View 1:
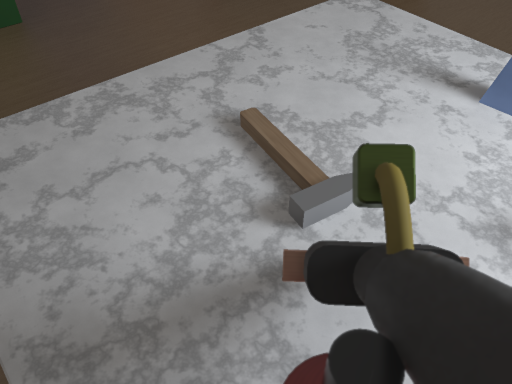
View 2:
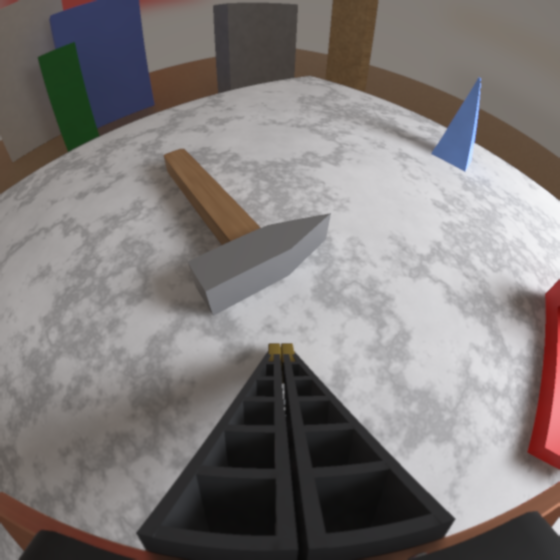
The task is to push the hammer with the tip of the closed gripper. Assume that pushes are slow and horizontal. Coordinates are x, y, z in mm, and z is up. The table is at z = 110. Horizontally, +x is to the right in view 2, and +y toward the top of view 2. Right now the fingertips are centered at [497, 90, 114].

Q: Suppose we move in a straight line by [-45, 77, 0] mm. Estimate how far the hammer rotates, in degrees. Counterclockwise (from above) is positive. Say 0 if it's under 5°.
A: -48

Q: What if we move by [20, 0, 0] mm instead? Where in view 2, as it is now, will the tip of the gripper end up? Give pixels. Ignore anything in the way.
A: [316, 353]
